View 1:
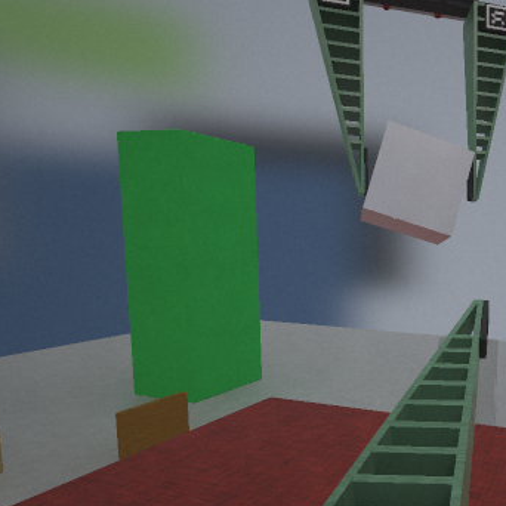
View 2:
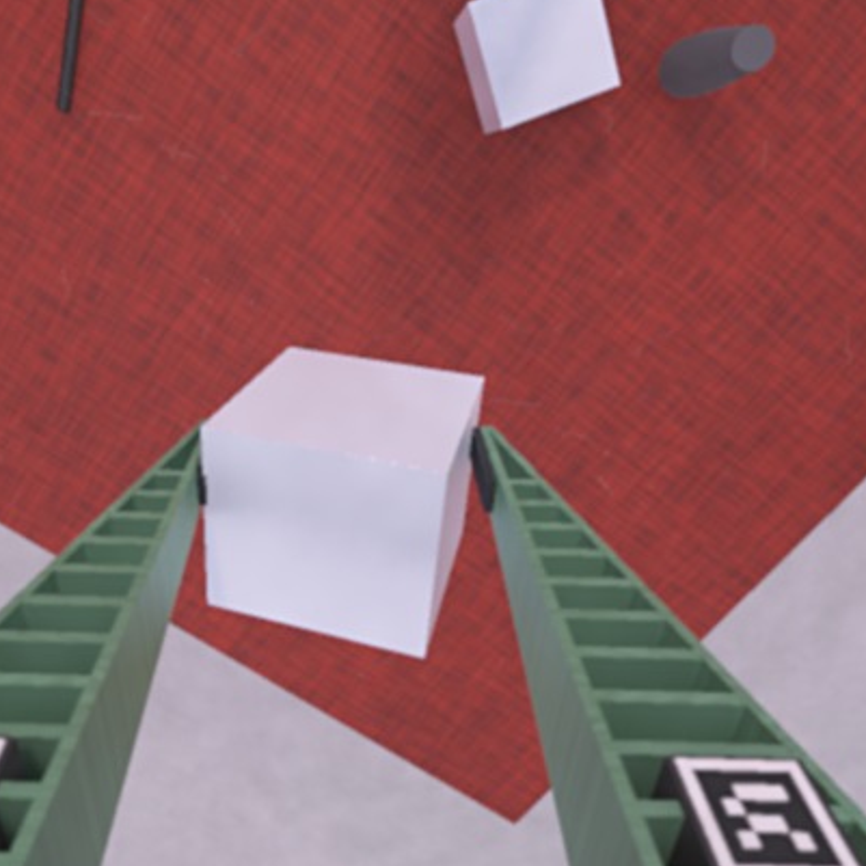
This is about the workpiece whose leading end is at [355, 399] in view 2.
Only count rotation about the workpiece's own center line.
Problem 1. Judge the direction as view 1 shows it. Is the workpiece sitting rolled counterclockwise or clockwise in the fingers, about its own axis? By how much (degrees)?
clockwise, 16°

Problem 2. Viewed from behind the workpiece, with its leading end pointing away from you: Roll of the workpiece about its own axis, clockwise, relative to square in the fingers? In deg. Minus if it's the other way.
-16
